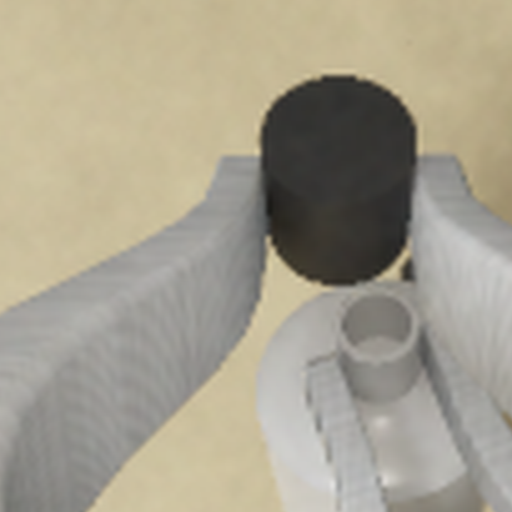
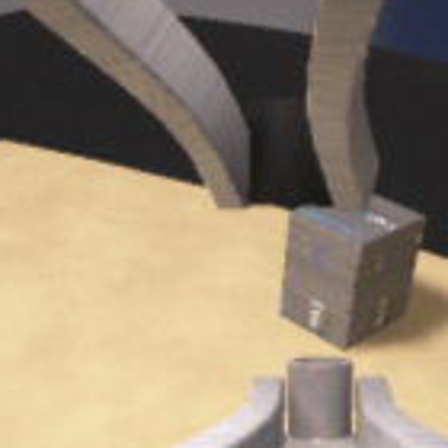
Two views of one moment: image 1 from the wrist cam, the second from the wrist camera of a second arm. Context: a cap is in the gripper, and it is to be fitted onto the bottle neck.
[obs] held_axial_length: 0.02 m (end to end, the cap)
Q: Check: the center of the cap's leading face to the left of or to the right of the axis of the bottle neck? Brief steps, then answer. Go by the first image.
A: Leading end at (339, 226), bottle neck at (377, 324)
Gap along the axis ≈ 30.4 mm
Pushed straight on, it lands at (349, 338)
Its miss has a component of 28.1 px to the left
Scale that way ≈ 6.51 px/mm
Offset = 28.1 / 6.51 = 4.3 mm
=> Left

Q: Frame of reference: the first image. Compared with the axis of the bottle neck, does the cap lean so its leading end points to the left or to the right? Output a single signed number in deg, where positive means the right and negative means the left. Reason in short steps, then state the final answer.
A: Leading end at (339, 226)
20 mm back along its center line: (338, 136)
If it were straight, that would be at (330, 128)
The difference has a component of 7.9 px to the right
At about 8.65 px/mm, that's 7.9 / 8.65 = 0.9 mm
Its rear end leans asin(0.9 / 20) = 3° that way, so its leading end points to the left
=> -3

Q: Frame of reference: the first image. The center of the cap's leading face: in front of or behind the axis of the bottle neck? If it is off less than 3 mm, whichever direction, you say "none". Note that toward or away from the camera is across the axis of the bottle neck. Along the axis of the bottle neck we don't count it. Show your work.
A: The first image: leading end at (339, 226), bottle neck at (377, 324)
The second image: leading end at (295, 206), bottle neck at (320, 360)
Let g be the gap along the axis, d the offset away from the first image's camera, and s the offset to the right in the first image
s ≈ -4.3 mm
In the first image it looks 13.0 mm out along the axis: 0.49 g + 0.87 d + 0.02 s = 13.0
In the second image it looks 30.1 mm out along the axis: 0.99 g + 0.12 d - 0.04 s = 30.1
Solving: g = 30.5 mm, d = -2.1 mm
=> none
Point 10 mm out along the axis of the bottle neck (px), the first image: (375, 290)
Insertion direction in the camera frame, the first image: [0.06, 0.56, 0.82]
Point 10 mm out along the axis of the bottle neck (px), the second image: (320, 309)
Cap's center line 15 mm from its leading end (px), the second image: (297, 130)
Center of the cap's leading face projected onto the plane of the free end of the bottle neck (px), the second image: (296, 360)

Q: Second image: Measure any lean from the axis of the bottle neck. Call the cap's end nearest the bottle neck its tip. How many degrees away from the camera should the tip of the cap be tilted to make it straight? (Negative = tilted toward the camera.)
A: -4°
